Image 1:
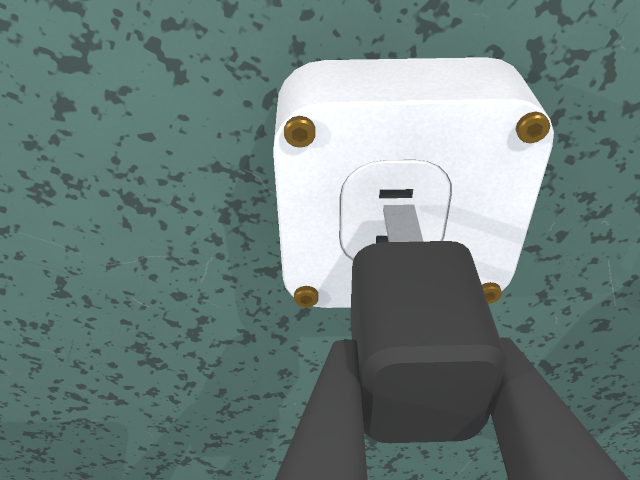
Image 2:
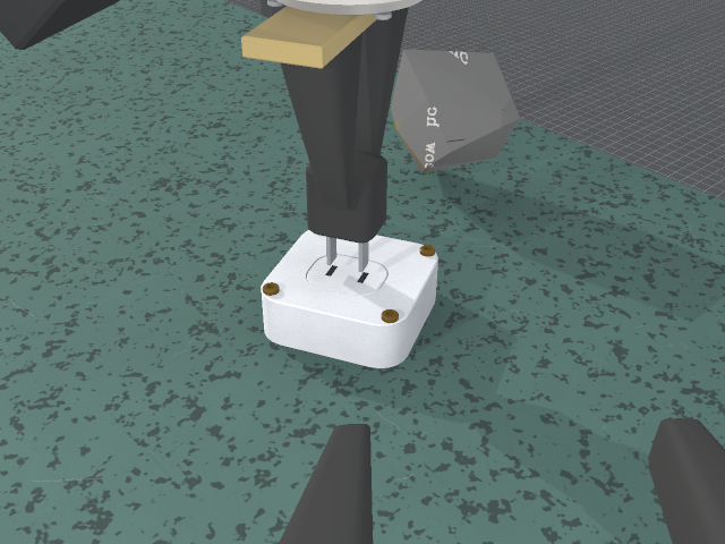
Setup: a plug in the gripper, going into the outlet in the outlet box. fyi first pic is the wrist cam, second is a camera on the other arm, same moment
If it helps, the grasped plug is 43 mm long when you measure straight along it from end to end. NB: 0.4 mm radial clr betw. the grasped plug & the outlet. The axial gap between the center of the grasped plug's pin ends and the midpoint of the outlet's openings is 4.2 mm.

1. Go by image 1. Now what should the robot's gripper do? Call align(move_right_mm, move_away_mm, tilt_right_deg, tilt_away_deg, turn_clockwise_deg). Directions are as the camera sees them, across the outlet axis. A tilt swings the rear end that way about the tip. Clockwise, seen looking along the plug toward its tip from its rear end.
align(0.1, -0.2, 0, 0, 0)
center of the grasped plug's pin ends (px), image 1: (395, 230)
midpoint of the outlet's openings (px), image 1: (393, 217)
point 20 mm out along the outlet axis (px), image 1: (405, 282)
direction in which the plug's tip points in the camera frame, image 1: [-0.02, -0.65, 0.76]
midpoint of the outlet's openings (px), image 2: (347, 274)
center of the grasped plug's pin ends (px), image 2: (347, 264)
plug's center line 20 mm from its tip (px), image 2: (347, 218)
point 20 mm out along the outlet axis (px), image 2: (346, 228)
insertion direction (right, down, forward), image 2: [0.00, 0.83, 0.56]
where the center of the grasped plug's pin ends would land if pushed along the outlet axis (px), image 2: (347, 274)
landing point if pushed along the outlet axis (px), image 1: (393, 218)
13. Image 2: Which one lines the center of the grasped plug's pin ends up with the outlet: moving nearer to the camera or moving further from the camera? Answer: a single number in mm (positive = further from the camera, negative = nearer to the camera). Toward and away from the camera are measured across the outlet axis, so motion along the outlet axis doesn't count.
0.1
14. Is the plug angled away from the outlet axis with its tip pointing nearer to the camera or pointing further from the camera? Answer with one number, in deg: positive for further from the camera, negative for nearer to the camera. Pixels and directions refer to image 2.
0
